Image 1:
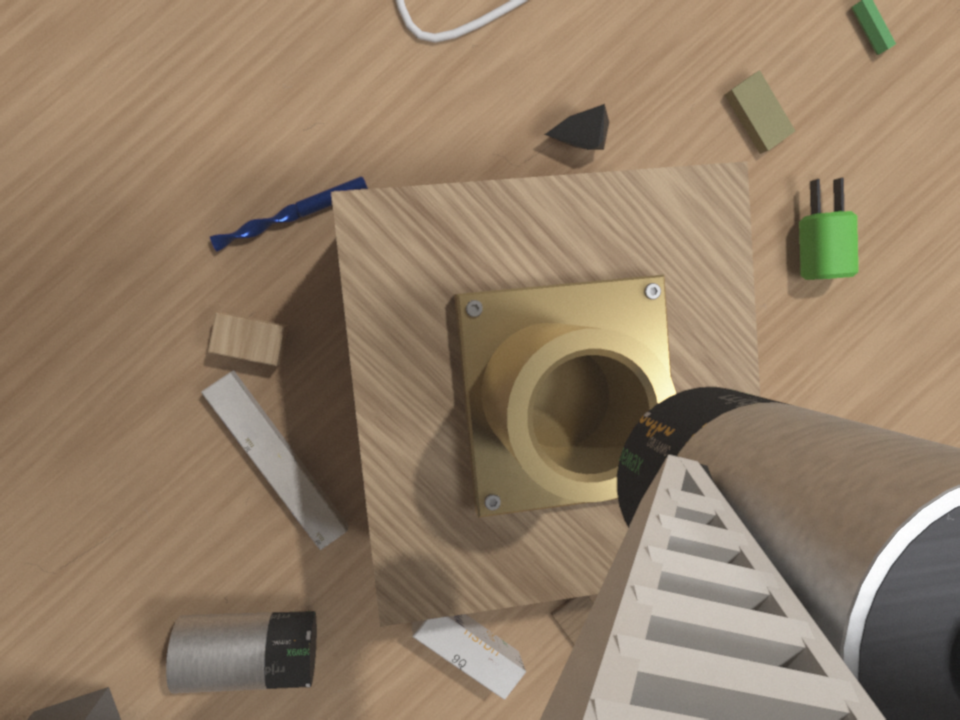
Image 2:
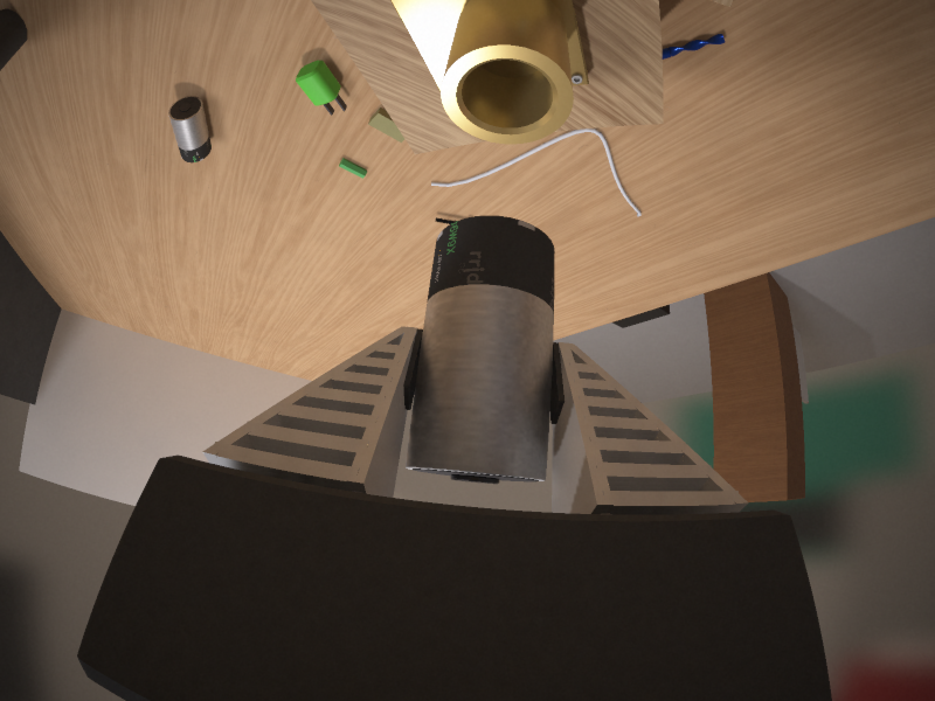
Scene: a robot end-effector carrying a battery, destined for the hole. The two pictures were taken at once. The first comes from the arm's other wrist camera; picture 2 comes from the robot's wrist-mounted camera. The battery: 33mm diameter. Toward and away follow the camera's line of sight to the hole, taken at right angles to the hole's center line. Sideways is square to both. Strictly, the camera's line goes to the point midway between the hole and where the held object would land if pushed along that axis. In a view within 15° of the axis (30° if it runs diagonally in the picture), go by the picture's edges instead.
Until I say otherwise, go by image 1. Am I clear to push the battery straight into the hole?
Yes. It's lined up and straight, so slide it straight in.
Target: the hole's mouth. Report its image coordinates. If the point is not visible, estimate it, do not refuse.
(593,416)
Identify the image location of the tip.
(704,477)
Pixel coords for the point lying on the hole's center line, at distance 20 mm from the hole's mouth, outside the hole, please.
(617,429)
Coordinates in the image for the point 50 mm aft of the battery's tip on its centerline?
(918,598)
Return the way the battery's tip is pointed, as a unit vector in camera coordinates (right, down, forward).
[-0.13, -0.09, 0.99]
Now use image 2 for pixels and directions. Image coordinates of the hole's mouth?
(506,99)
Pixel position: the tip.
(495,249)
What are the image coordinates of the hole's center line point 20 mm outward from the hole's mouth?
(504,134)
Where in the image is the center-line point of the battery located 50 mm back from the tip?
(479,430)
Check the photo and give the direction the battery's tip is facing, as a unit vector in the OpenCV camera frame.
[0.10, -0.94, 0.31]
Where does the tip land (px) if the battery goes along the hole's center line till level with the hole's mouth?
(506,98)
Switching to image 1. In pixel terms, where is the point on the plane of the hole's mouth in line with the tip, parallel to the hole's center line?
(593,416)
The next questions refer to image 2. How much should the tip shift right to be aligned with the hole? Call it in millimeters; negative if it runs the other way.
0.0
